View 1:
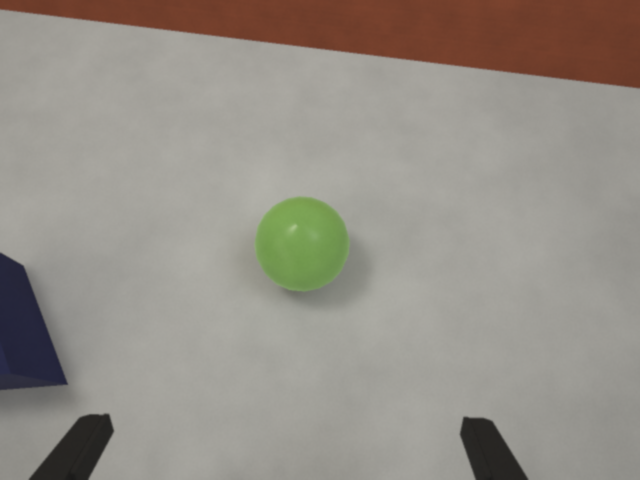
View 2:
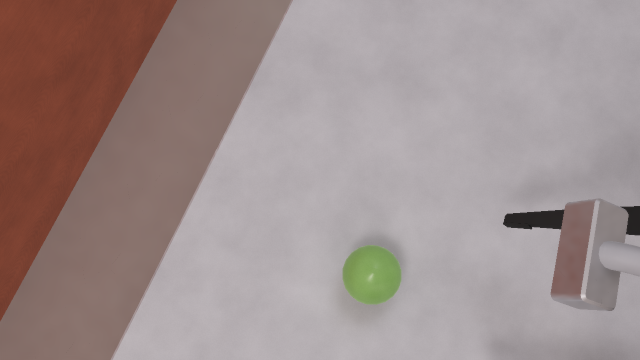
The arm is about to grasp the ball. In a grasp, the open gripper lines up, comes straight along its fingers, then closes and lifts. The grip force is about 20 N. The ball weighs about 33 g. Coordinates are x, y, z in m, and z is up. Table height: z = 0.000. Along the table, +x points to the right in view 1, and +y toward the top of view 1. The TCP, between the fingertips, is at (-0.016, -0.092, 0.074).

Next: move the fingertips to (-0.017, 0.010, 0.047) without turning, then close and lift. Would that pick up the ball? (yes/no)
no

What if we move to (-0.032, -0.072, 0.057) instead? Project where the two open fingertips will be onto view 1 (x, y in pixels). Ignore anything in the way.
(100, 365) and (394, 367)

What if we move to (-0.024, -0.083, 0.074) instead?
(93, 392) and (432, 395)

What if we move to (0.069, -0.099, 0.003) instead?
(366, 442) and (602, 444)

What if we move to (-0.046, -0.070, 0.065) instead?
(51, 352) and (357, 355)

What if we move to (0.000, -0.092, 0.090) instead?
(145, 420) and (537, 423)

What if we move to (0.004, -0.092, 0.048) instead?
(200, 423) and (493, 426)

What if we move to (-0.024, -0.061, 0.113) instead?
(38, 287) and (459, 290)

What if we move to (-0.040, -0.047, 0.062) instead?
(88, 294) and (370, 296)
